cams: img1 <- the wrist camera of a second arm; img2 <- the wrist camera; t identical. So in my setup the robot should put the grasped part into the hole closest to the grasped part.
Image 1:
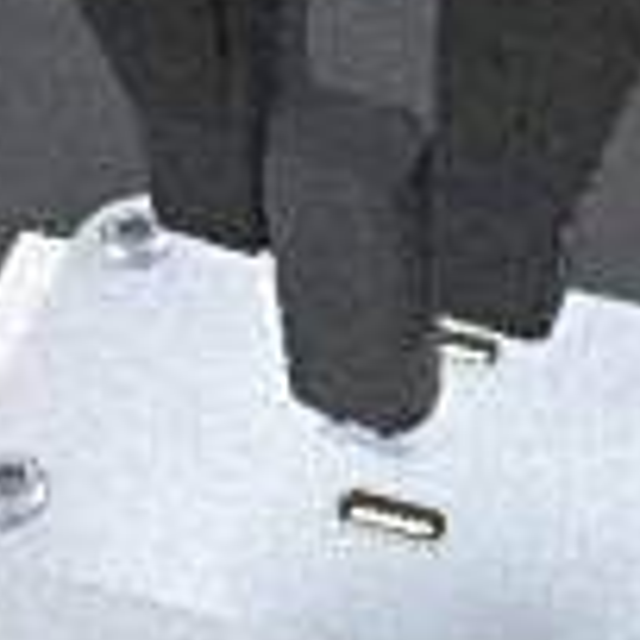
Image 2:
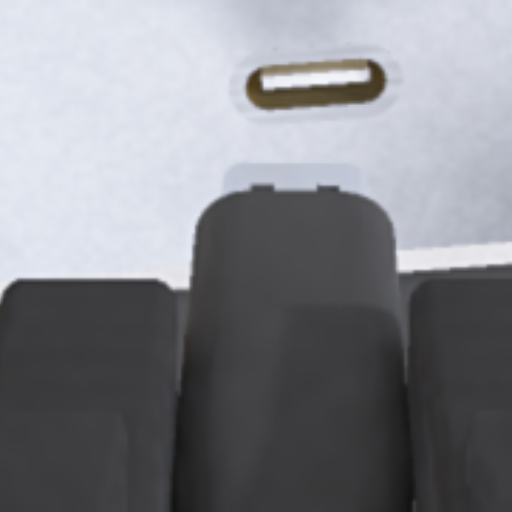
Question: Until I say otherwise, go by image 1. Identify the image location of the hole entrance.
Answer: (391, 515)

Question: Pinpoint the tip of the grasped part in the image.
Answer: (369, 437)

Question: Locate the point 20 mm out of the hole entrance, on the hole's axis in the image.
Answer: (391, 366)

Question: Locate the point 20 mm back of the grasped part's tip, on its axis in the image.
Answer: (357, 277)

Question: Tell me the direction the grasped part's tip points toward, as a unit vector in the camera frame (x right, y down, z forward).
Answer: [-0.02, 0.65, 0.76]

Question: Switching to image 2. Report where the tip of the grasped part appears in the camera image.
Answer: (295, 180)

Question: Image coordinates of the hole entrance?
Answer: (315, 84)

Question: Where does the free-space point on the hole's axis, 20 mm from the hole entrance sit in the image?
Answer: (322, 236)

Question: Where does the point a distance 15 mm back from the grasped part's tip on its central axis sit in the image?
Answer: (293, 325)

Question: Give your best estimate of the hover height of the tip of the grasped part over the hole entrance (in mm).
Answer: 11.6

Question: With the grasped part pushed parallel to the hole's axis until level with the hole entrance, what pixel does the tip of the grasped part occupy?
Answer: (293, 97)

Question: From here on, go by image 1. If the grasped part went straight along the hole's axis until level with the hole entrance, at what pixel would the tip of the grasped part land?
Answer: (370, 519)

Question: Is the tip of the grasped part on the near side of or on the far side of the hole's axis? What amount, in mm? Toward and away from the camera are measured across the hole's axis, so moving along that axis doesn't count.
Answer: 0.3 mm to the near side

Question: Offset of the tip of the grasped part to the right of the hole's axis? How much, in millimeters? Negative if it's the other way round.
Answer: -1.6

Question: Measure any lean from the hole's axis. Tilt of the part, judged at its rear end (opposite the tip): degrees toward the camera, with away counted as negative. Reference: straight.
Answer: 2°

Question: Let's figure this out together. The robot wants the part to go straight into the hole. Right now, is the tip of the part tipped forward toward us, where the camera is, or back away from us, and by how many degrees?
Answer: Back away from us, 2 degrees.

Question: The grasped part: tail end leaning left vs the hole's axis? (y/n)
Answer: yes

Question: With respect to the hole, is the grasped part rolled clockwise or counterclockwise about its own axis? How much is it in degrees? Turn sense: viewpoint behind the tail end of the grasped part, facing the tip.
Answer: 5° clockwise

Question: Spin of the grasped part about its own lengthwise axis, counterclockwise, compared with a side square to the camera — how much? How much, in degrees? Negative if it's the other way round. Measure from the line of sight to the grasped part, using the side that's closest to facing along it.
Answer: -26
